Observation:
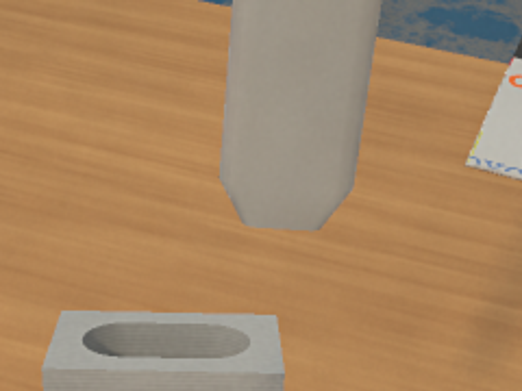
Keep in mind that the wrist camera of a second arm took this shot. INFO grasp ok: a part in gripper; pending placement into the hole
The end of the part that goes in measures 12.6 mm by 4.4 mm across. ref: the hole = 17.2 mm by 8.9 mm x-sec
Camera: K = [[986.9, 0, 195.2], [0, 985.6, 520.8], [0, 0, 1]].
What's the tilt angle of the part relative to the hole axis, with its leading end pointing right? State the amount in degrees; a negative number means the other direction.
-3
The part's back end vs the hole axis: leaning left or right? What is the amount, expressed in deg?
Right, 3°
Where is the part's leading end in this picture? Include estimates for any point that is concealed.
[281, 224]
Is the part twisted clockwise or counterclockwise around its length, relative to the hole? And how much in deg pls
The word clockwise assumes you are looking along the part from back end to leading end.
Counterclockwise, 2°
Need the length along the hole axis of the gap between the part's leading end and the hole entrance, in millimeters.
11.9 mm
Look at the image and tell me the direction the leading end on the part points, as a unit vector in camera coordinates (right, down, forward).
[-0.06, 0.83, 0.55]
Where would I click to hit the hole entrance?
[166, 340]
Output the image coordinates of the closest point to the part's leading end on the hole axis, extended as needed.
[166, 223]
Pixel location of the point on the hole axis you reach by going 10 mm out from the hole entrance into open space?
[166, 243]
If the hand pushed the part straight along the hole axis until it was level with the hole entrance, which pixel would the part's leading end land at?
[274, 341]
